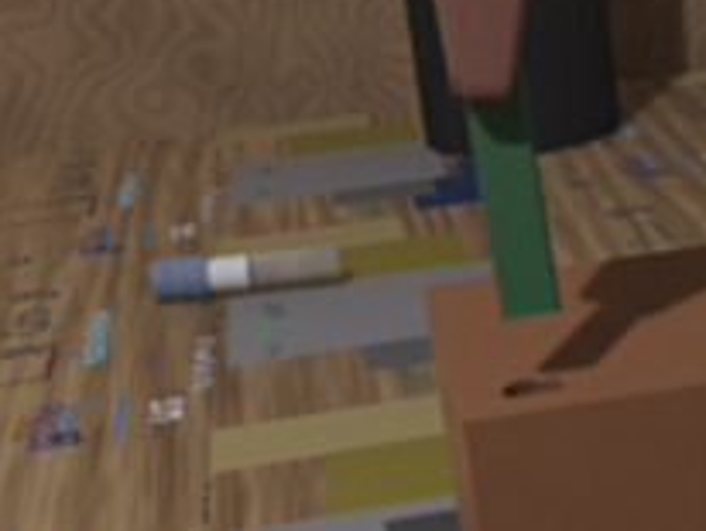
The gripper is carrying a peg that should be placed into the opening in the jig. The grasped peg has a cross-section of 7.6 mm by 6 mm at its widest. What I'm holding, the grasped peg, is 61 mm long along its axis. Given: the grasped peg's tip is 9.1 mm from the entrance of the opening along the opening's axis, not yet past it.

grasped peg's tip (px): [532, 315]
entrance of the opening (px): [533, 387]
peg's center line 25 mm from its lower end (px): [498, 118]
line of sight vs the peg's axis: 87.9°
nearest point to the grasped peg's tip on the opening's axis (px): [524, 319]
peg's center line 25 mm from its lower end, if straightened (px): [505, 121]
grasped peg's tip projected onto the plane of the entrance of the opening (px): [541, 382]
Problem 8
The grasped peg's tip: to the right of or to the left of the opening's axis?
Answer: right
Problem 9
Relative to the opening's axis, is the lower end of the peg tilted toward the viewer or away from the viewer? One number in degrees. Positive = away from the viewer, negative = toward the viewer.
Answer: -15.2
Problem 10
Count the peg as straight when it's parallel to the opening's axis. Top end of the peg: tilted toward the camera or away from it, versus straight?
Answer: Away
